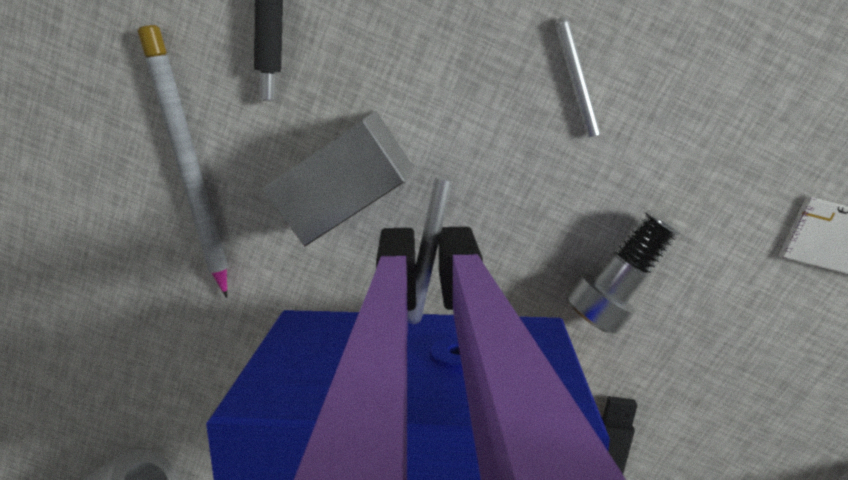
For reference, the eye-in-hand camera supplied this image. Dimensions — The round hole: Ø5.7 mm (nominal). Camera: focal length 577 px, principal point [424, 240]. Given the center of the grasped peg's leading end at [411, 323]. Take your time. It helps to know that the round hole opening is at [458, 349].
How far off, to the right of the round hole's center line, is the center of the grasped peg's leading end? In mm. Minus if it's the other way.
-14
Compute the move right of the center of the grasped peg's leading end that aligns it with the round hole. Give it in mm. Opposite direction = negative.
14
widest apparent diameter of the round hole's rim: 19 px
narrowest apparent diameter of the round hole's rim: 9 px
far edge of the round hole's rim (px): [458, 344]
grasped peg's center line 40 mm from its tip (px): [440, 193]
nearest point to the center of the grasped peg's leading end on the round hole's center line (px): [459, 322]
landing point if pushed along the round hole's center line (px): [411, 350]
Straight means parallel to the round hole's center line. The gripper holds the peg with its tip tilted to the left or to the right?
The tip is tilted to the left.
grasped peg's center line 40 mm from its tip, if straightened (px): [411, 192]
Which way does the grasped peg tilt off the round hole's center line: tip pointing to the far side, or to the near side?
near side
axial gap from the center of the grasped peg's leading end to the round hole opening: 9 mm
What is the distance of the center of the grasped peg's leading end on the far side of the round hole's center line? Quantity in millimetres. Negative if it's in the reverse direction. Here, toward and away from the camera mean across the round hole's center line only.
-1
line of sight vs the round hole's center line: 61°
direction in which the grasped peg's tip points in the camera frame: [-0.21, 0.94, 0.27]
